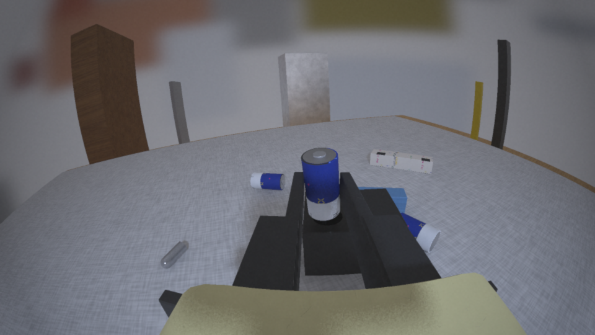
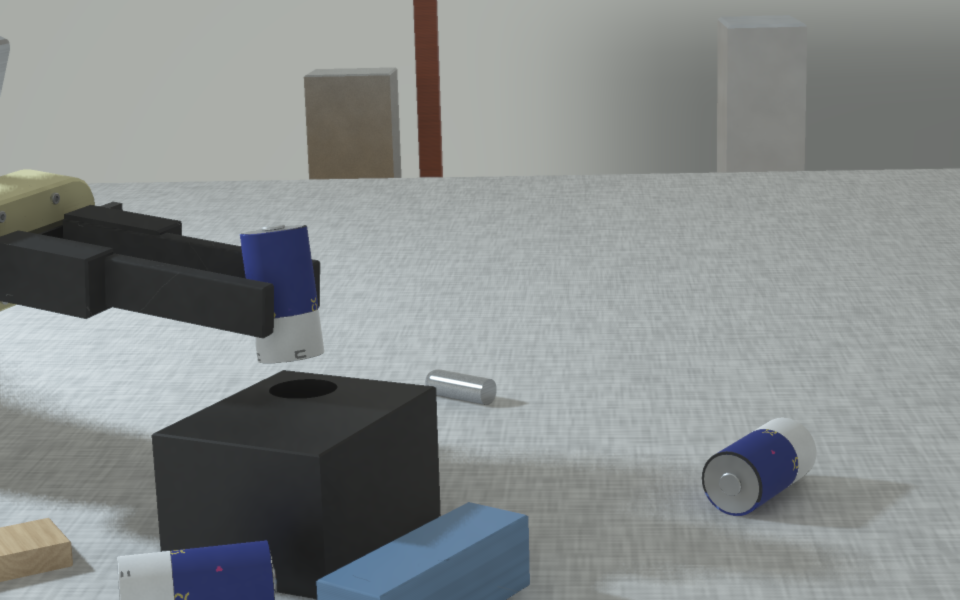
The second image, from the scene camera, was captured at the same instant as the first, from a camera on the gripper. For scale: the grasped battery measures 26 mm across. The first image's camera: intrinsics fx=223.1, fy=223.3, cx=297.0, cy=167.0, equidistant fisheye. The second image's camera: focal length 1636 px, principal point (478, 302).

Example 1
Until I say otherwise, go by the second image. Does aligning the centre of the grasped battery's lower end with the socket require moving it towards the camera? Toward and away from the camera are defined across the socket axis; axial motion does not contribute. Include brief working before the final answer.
The second image: leading end at (291, 357), socket at (303, 388)
The first image: leading end at (324, 209), socket at (327, 216)
Let g be the gap along the axis, d the offset away from the second image's camera, and s the offset to the right in the second image
s ≈ -3.9 mm
In the second image it looks 12.4 mm out along the axis: 0.96 g + 0.28 d = 12.4
In the first image it looks -2.7 mm across the axis (right is positive): -0.81 d - 0.58 s = -2.7
Solving: g = 11.1 mm, d = 6.1 mm
Final answer: yes

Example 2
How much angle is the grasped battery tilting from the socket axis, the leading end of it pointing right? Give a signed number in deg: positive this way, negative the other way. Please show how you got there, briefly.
Leading end at (291, 357)
50 mm back along its center line: (273, 229)
If it were straight, that would be at (284, 230)
The difference has a component of 10.8 px left
At about 2.64 px/mm, that's 10.8 / 2.64 = 4.1 mm
Its upper end leans asin(4.1 / 50) = 5° that way, so its leading end points right
Final answer: 5

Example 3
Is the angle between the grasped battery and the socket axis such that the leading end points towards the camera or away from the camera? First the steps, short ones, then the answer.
Leading end at (291, 357)
50 mm back along its center line: (273, 229)
If it were straight, that would be at (284, 230)
The difference has a component of 3.0 px away from the camera
At about 0.49 px/mm, that's 3.0 / 0.49 = 6.1 mm
Its upper end leans asin(6.1 / 50) = 7° that way, so its leading end points towards the camera
Final answer: towards

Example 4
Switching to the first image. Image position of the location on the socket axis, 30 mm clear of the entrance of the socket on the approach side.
(327, 185)

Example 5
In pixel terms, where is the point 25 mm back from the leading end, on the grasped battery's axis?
(322, 184)

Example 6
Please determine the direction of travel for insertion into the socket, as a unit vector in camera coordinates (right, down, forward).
[0.06, 0.92, 0.38]

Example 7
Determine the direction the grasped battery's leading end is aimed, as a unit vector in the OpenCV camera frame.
[0.13, 0.86, 0.50]

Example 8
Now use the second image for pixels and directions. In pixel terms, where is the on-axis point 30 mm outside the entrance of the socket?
(299, 313)

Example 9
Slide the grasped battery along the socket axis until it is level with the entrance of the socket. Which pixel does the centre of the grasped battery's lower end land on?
(292, 384)

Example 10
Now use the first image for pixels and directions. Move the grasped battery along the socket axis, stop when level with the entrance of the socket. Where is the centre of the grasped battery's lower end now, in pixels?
(324, 220)

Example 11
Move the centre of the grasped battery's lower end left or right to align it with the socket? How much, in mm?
2.7 mm right

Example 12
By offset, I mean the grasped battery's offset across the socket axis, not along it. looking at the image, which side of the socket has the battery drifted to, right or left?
left
